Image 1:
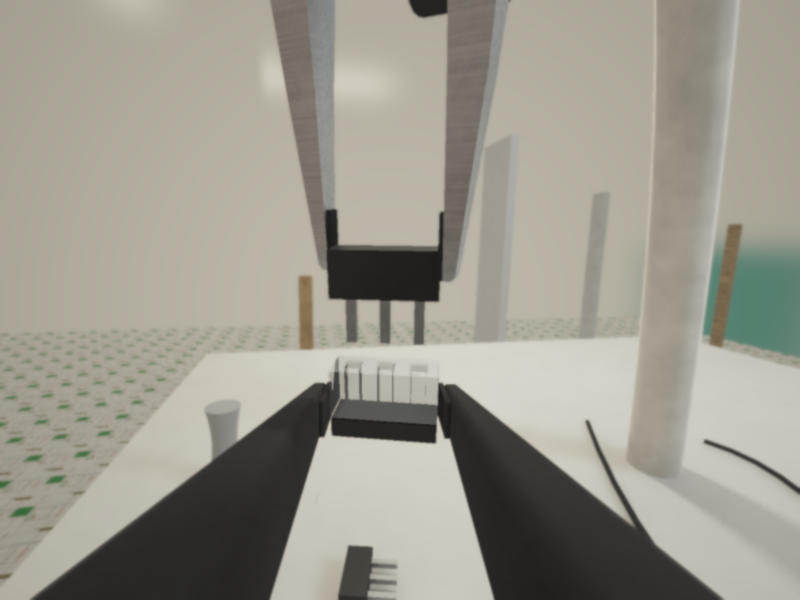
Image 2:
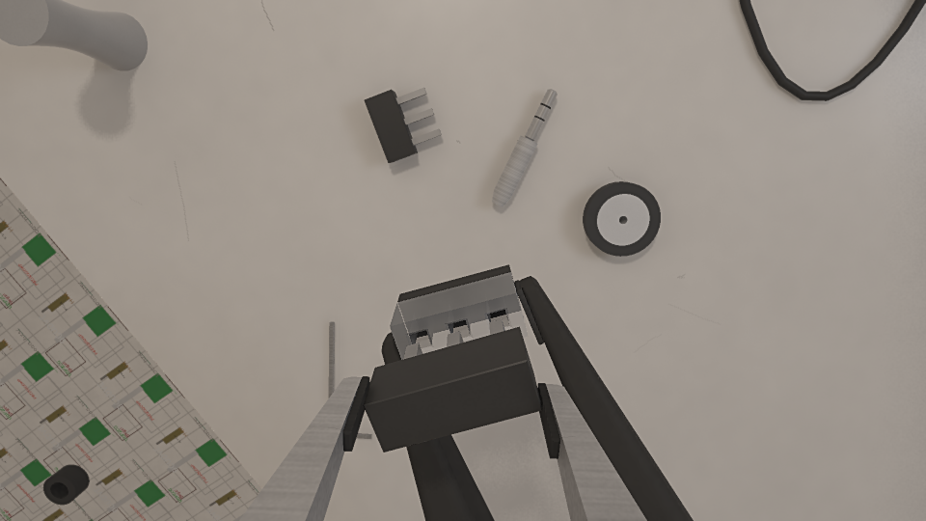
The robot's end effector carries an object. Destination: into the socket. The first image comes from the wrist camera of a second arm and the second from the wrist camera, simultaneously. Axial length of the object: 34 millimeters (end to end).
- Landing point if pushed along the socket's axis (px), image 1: (385, 363)
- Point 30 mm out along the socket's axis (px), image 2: (457, 386)
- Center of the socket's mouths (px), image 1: (385, 365)
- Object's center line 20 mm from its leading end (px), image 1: (385, 287)
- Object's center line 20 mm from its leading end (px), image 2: (454, 375)
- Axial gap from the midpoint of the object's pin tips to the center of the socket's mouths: 0.008 m
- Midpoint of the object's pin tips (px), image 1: (385, 341)
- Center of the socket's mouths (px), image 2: (459, 331)
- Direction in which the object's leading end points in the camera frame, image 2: [0.00, -0.31, 0.95]
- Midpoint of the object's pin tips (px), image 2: (455, 338)

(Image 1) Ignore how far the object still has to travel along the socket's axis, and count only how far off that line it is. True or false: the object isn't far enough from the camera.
False
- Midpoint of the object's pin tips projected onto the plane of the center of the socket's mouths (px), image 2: (456, 325)

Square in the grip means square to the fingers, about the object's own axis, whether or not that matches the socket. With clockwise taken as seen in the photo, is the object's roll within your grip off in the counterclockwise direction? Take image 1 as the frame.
Yes

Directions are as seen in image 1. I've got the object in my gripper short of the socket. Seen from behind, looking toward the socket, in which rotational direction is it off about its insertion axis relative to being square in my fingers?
Counter-clockwise
